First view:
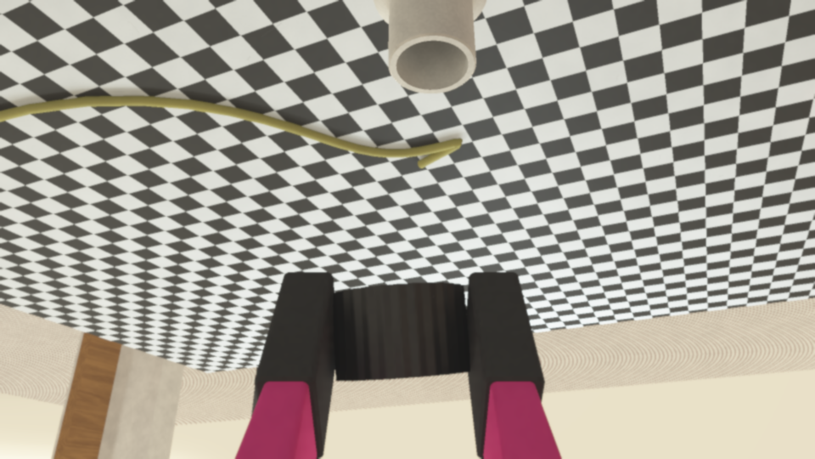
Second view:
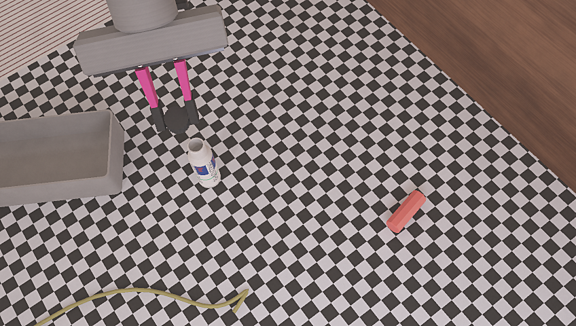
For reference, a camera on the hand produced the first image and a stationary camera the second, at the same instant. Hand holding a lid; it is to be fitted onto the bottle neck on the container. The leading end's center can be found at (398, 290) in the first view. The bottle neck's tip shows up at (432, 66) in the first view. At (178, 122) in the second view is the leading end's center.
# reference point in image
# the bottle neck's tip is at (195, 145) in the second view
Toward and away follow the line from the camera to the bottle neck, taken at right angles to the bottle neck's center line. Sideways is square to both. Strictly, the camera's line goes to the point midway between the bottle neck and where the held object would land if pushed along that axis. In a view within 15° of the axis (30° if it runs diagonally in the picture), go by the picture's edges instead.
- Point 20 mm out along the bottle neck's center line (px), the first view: (433, 137)
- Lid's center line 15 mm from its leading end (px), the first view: (403, 370)
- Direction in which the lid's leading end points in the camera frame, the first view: [-0.07, -0.98, 0.20]
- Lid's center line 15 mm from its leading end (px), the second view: (176, 118)
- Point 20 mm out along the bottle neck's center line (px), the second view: (192, 136)
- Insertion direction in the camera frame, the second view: [0.05, 0.45, 0.89]
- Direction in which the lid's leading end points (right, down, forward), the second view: [-0.07, 0.21, 0.97]
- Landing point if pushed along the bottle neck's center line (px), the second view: (189, 147)
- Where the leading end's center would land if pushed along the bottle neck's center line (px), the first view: (399, 68)

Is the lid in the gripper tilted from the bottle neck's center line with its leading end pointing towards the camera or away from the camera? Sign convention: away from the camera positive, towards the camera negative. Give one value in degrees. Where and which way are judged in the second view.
16

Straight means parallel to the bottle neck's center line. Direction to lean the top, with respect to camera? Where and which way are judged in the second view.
Away from the camera.

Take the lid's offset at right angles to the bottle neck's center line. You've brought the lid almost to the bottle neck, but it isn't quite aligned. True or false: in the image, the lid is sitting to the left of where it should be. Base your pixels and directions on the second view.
True

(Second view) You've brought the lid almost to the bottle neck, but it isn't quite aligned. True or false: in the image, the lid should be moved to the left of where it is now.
False

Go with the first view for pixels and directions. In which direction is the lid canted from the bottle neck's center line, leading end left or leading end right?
Left

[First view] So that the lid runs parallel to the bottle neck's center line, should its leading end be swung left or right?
Right
